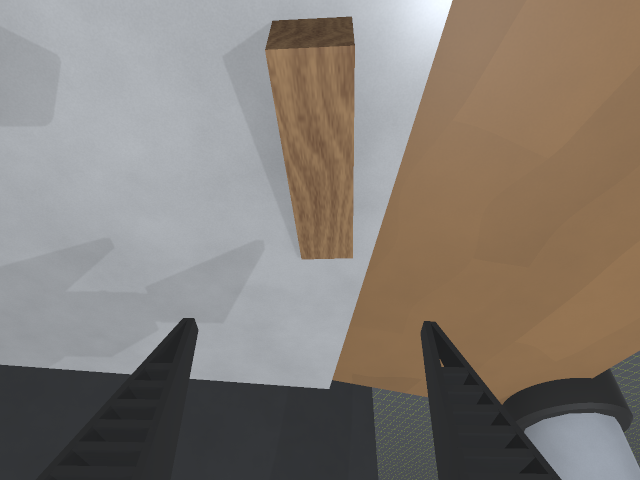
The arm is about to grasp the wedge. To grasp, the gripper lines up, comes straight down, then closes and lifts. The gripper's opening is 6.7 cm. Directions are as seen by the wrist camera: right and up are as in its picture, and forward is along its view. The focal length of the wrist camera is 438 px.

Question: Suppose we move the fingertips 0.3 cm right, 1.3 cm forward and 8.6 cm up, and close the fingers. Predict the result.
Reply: It's held firmly, and lifts cleanly.

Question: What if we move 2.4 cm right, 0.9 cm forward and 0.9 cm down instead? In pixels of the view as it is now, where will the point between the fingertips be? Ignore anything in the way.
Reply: (383, 347)
